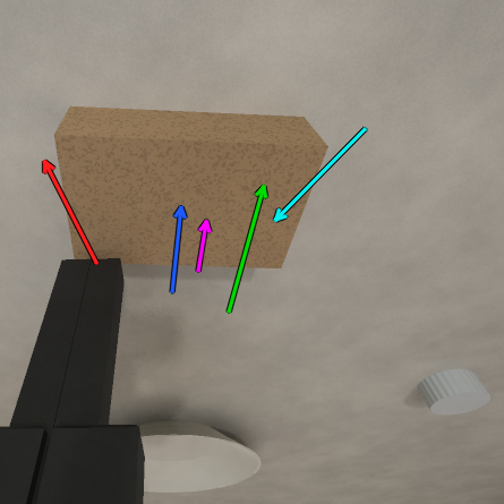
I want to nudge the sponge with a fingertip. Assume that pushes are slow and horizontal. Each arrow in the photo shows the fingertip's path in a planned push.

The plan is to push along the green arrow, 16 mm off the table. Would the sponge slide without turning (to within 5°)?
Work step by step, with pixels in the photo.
The push goes from (229, 311) to (263, 186).
In the photo, it goes mostly up.
The center of mass is at (183, 193).
The push's line passes right of the center of mass.
Pushing up, right of the center of mass, turns it counterclockwise.
Answer: No
